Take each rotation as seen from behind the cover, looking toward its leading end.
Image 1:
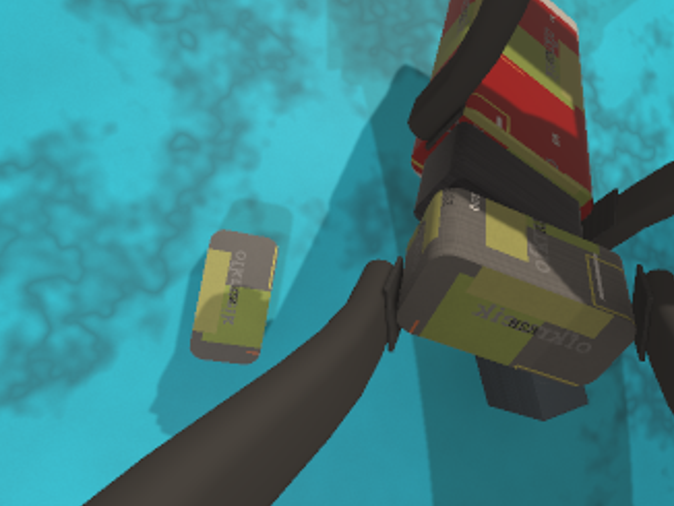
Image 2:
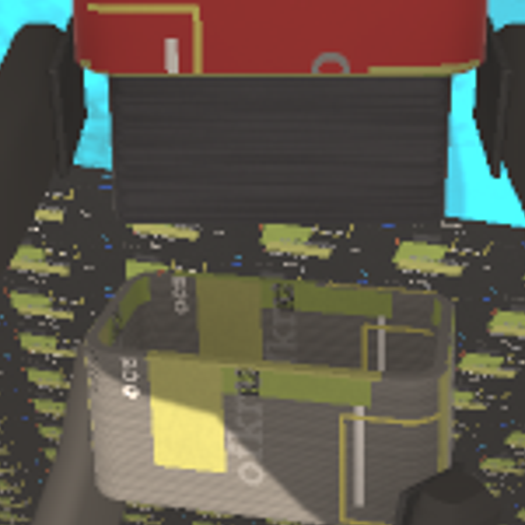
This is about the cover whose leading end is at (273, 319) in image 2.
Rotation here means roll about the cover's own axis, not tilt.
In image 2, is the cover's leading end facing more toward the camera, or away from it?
Toward
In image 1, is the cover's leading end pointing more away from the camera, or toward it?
Away
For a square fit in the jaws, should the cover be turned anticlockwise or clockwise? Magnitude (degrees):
Anticlockwise, 27 degrees
